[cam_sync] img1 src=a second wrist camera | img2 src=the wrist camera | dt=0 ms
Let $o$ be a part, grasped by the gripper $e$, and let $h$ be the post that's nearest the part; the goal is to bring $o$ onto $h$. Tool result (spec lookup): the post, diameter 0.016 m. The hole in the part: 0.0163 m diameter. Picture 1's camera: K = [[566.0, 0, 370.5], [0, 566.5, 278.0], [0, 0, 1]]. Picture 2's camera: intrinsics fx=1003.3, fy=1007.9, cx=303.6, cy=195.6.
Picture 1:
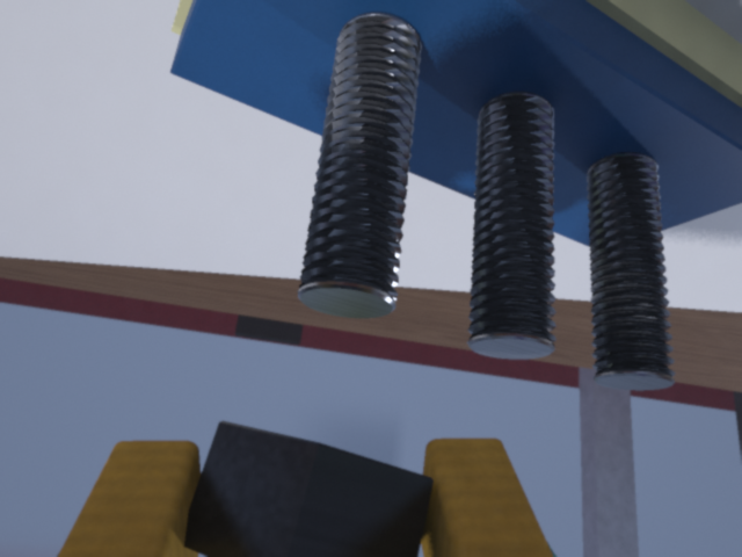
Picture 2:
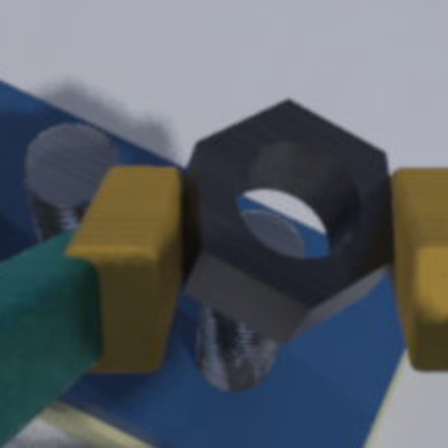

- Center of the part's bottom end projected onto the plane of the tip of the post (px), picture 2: x=256, y=304
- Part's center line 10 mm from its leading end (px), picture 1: x=306, y=536
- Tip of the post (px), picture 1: x=346, y=304
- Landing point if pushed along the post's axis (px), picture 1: x=350, y=285

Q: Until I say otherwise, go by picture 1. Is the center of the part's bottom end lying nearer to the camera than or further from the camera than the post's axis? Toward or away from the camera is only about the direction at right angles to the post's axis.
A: Nearer
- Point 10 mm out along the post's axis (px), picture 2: x=264, y=225

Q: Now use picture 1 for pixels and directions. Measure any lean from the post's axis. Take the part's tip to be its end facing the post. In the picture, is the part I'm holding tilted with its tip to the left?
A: No

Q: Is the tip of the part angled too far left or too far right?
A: Too far right
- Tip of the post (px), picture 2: x=257, y=252
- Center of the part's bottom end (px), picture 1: x=329, y=453

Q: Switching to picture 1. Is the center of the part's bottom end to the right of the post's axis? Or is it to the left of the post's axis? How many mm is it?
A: 0 mm

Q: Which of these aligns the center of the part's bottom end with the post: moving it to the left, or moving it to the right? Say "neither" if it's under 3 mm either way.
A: neither
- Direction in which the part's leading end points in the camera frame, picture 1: [0.25, -0.90, 0.35]
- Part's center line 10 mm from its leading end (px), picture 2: x=291, y=211
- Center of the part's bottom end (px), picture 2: x=272, y=243
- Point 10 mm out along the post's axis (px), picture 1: x=338, y=367
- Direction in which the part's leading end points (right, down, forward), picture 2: [-0.28, 0.45, 0.85]

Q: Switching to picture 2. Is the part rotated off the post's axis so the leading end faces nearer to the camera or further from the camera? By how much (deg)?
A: 2 degrees nearer
